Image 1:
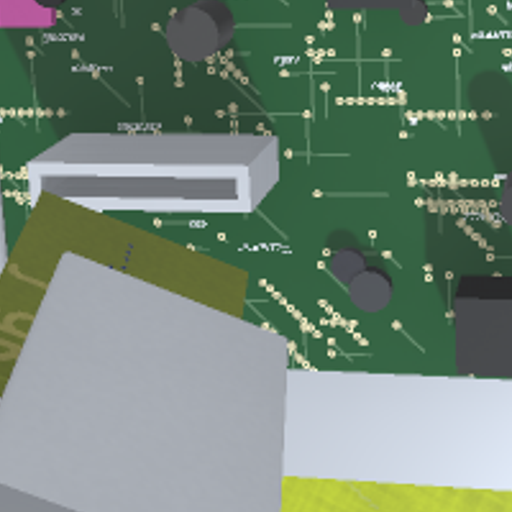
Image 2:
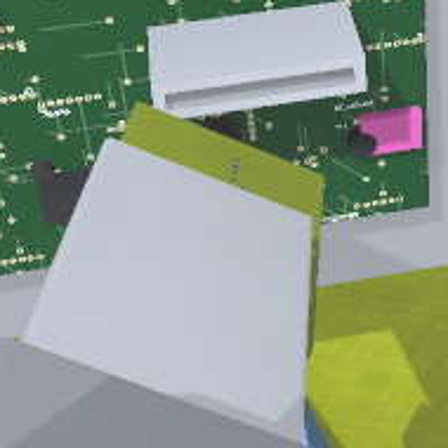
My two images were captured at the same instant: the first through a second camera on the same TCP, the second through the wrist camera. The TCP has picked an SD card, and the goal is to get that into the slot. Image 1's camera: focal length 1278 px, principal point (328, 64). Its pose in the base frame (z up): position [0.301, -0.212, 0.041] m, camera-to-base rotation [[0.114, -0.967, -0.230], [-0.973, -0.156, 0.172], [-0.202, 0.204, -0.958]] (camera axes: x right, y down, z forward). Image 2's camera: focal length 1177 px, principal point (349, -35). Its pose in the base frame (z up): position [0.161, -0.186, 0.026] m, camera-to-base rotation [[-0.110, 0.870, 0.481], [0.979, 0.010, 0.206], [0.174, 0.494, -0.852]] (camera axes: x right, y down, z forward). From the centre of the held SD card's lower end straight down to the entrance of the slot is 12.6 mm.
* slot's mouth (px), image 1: (137, 187)
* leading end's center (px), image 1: (143, 238)
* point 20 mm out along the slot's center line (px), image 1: (70, 244)
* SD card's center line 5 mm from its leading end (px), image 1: (136, 261)
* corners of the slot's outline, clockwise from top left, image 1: (40, 175), (236, 178), (237, 200), (41, 196)
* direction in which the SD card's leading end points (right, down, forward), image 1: [0.01, -0.36, 0.93]
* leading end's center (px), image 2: (228, 144)
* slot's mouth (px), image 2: (261, 88)
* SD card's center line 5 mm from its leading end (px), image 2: (223, 166)
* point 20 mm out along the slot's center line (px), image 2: (280, 190)
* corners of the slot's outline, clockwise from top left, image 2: (164, 94), (353, 66), (354, 83), (167, 110)
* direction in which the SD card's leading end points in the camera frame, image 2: [0.01, -0.36, 0.93]
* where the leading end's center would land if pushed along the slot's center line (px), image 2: (219, 83)
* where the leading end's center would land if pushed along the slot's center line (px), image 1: (179, 202)
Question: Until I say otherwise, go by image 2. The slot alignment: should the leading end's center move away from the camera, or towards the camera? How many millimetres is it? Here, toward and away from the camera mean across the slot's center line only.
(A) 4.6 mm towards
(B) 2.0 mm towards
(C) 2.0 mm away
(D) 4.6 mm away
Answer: C
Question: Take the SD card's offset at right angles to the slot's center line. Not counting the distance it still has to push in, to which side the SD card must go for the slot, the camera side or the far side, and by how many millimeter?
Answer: To the far side, 2.0 mm.
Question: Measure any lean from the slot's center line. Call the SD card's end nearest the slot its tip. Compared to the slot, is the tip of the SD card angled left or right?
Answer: Right.
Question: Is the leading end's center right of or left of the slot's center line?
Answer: left
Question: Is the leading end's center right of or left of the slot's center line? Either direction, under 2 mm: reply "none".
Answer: left
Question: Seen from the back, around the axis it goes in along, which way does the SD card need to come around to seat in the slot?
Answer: Counterclockwise
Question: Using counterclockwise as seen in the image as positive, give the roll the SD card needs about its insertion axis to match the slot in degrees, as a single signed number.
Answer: 28
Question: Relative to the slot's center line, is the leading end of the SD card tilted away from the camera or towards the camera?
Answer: away
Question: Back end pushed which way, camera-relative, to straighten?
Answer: Away from the camera.
